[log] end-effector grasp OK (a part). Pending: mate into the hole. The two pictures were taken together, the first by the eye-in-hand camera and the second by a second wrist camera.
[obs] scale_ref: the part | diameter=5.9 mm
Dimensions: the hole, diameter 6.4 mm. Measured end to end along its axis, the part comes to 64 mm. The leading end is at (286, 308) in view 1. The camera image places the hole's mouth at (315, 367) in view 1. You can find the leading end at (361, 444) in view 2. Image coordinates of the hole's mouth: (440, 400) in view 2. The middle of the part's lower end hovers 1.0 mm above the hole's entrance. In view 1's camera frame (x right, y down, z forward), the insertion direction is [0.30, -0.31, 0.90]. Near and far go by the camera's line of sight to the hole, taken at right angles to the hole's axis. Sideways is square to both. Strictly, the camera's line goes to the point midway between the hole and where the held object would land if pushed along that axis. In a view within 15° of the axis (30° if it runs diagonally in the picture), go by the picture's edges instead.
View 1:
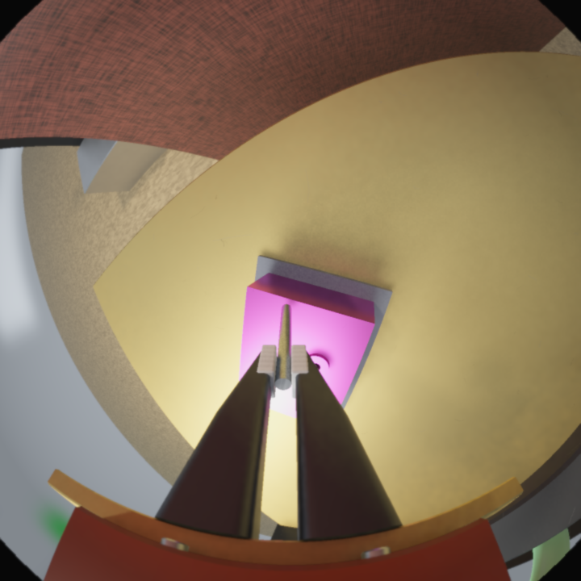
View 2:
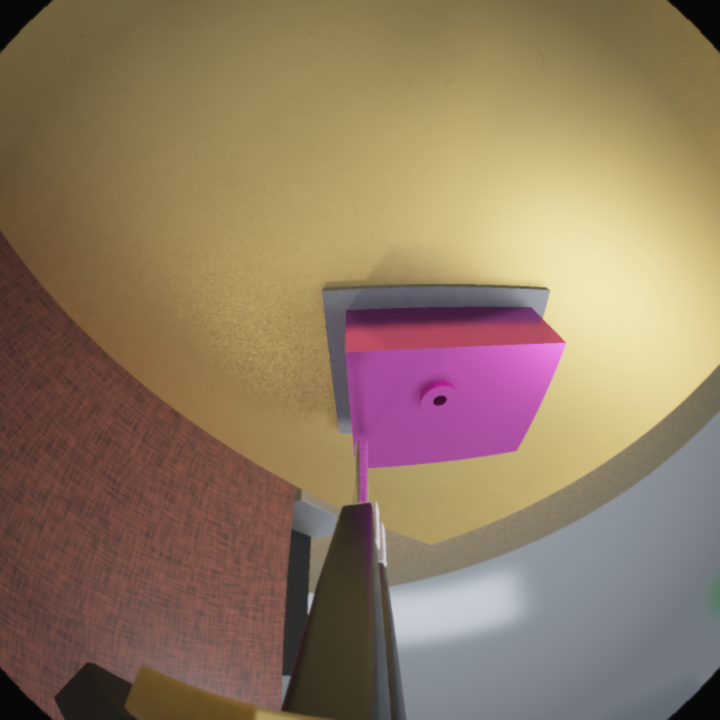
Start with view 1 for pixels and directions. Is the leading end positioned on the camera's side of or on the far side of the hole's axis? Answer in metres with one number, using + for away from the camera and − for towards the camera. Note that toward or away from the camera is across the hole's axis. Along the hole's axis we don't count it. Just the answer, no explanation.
-0.0289
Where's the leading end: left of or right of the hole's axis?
left
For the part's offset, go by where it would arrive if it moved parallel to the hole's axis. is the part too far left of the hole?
yes
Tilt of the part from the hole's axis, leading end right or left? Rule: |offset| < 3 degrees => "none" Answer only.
left
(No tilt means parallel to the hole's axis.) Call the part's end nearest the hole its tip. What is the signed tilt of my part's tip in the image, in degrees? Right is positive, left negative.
-16°
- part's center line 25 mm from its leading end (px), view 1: (285, 329)
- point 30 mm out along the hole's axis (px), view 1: (303, 398)
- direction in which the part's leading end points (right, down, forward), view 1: [0.00, -0.34, 0.94]
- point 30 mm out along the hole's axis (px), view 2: (457, 456)
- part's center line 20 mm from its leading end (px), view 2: (361, 470)
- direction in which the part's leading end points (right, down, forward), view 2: [0.02, -0.33, 0.94]
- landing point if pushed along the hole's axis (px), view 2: (361, 442)
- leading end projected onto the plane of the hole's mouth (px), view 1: (287, 307)
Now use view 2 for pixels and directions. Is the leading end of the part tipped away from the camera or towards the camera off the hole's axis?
away
